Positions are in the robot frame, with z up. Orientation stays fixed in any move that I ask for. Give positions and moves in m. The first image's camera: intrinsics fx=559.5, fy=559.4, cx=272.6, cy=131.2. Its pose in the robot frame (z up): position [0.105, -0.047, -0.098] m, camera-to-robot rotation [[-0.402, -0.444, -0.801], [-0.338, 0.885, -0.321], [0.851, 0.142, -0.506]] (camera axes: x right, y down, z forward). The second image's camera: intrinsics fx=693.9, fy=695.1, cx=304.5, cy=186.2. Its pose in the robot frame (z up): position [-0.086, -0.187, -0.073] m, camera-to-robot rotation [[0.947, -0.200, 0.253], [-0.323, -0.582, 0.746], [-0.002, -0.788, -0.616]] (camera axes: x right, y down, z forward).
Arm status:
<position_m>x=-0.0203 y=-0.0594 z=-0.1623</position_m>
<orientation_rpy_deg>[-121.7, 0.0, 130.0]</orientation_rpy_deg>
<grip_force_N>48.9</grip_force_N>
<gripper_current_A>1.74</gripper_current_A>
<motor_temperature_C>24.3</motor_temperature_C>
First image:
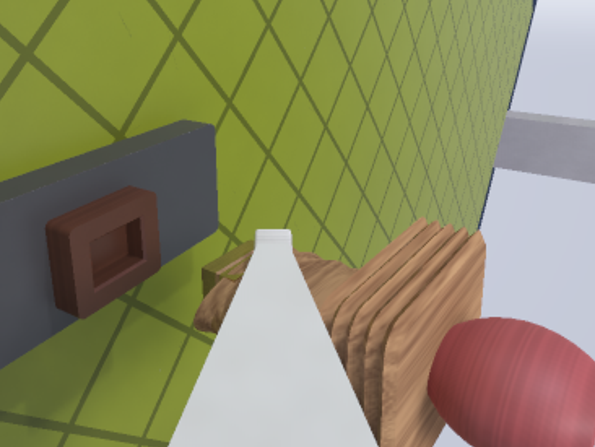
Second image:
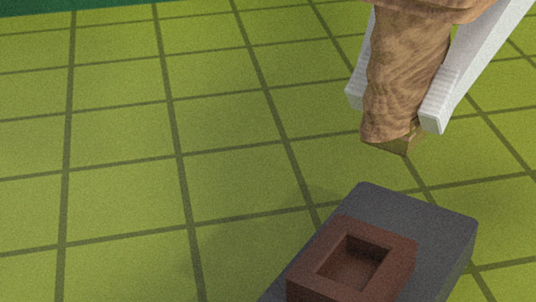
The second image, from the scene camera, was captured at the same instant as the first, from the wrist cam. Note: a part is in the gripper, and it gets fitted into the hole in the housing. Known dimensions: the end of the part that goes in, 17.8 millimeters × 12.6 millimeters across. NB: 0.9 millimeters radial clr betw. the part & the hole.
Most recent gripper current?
1.74 A
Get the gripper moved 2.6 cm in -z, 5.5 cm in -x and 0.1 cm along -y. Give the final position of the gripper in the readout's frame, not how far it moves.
x=-0.0753 y=-0.0604 z=-0.1883
